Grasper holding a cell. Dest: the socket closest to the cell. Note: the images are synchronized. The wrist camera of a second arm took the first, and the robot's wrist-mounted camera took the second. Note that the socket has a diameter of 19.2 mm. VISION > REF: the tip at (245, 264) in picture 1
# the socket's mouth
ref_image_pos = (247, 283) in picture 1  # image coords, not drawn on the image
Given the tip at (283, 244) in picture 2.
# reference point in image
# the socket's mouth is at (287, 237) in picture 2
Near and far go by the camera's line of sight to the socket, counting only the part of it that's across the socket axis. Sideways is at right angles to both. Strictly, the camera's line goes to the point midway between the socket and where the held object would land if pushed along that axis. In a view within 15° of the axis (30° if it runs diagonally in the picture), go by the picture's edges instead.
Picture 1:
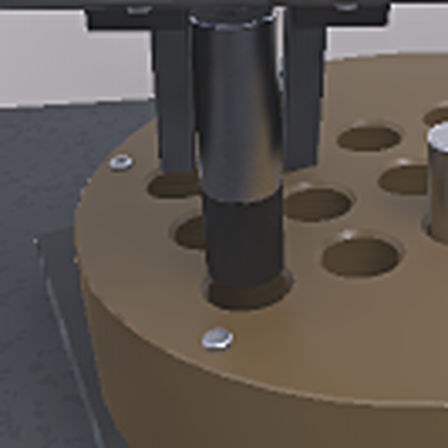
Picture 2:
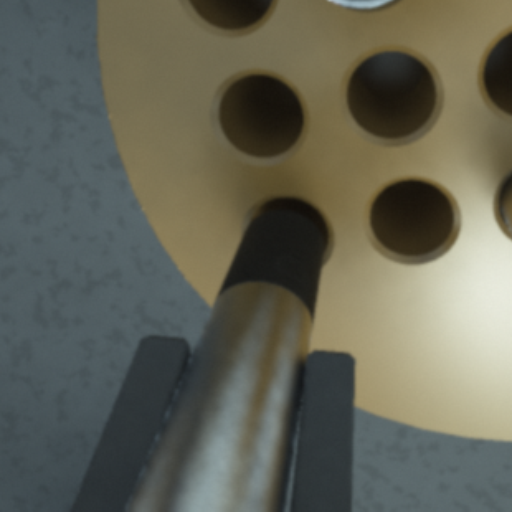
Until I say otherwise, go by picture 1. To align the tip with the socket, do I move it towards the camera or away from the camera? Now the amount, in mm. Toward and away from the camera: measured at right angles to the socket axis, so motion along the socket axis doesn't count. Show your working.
Picture 1: tip at (245, 264), socket at (247, 283)
Picture 2: tip at (283, 244), socket at (287, 237)
Let g be the gap along the axis, d the offset away from picture 1's camera, and s the offset to the right in picture 1
s ≈ 0.1 mm
In picture 1 it looks 4.4 mm out along the axis: 0.83 g + 0.55 d = 4.4
In picture 2 it looks 1.7 mm out along the axis: 0.52 g - 0.82 d - 0.24 s = 1.7
Solving: g = 4.7 mm, d = 0.9 mm
Answer: towards, 0.9 mm

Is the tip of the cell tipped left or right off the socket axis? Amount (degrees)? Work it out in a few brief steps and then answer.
Tip at (245, 264)
50 mm back along its center line: (235, 74)
If it were straight, that would be at (224, 67)
The difference has a component of 10.1 px right
At about 4.74 px/mm, that's 10.1 / 4.74 = 2.1 mm
Its tail end leans asin(2.1 / 50) = 2° that way, so its tip points left
Answer: left, 2°

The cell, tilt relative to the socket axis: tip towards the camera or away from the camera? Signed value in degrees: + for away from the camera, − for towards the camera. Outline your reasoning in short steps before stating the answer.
If it were straight, the cell would be seen about 58° from end-on
It's seen about 53° from end-on
Its tail end leans 58 - 53 = 5° towards the camera, so its tip points away from the camera
Answer: 5

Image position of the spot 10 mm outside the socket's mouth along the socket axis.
(243, 247)

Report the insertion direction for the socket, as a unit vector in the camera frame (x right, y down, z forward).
[0.07, 0.90, 0.44]

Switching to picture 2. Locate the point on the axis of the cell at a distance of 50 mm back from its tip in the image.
(216, 479)

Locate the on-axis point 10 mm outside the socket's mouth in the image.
(278, 261)

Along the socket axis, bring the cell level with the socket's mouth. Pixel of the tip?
(288, 234)

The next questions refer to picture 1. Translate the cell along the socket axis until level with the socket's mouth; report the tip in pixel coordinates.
(247, 281)

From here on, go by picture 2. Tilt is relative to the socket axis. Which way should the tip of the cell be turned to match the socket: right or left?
Right

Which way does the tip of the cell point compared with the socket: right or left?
Left
